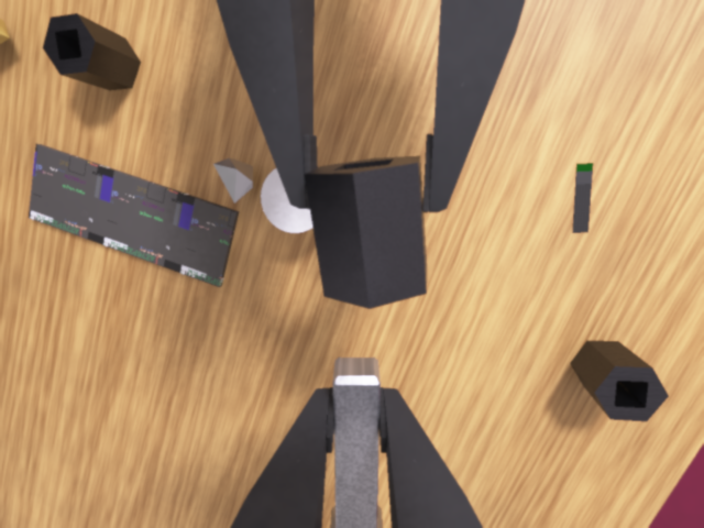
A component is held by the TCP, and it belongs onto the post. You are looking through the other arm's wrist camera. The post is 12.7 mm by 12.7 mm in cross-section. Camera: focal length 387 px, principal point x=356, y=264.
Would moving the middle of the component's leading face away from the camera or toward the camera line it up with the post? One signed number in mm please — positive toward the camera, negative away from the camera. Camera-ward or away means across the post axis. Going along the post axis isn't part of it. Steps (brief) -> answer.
Leading end at x=377, y=284, post at x=356, y=366
Gap along the axis ≈ 22.8 mm
Pushed straight on, it lands at x=376, y=358
Its miss has a component of 7.9 px away from the camera
Scale that way ≈ 1.87 px/mm
Offset = 7.9 / 1.87 = 4.2 mm
=> +4.2
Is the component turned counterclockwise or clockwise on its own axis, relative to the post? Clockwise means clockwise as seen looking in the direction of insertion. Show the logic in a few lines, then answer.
Across its leading end, its midline runs from x=331, y=285 to x=427, y=282
Matched to the post, that would run from x=329, y=289 to x=426, y=278
So it's rolled about 11° clockwise
=> Clockwise
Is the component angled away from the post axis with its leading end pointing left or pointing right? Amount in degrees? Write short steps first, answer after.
Leading end at x=377, y=284
30 mm back along its center line: x=365, y=171
If it were straight, that would be at x=379, y=170
The difference has a component of 14.1 px left
At about 4.05 px/mm, that's 14.1 / 4.05 = 3.5 mm
Its tail end leans asin(3.5 / 30) = 7° that way, so its leading end points right
=> Right, 7°
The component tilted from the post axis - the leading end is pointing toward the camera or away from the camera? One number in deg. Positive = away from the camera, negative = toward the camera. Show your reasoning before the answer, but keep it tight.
If it were straight, the component would be seen about 70° from end-on
It's seen about 67° from end-on
Its tail end leans 70 - 67 = 3° toward the camera, so its leading end points away from the camera
=> +3
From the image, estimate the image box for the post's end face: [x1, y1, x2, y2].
[336, 356, 376, 377]
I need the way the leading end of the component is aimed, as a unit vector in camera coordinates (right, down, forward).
[0.12, 0.93, 0.34]
